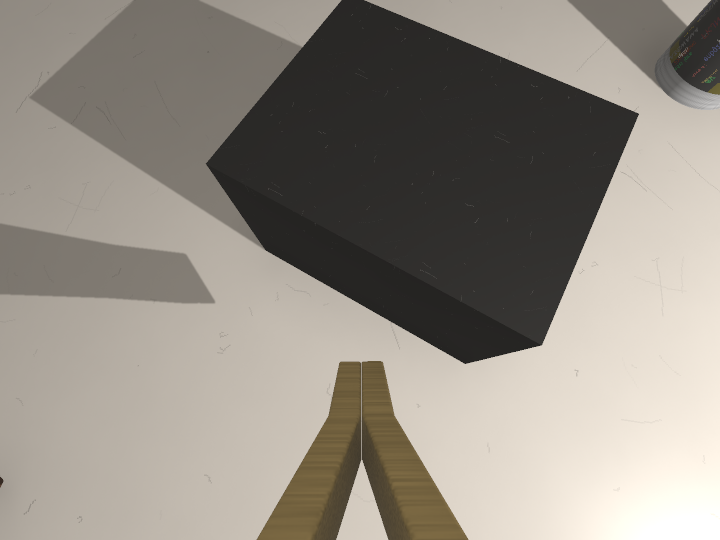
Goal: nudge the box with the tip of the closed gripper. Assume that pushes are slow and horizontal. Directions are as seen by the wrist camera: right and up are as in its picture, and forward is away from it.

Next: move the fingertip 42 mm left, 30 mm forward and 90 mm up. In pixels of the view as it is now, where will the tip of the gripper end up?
(276, 183)

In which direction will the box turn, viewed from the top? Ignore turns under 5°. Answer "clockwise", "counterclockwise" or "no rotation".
clockwise

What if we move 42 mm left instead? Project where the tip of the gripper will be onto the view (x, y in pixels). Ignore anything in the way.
(260, 382)

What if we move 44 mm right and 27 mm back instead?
(492, 407)
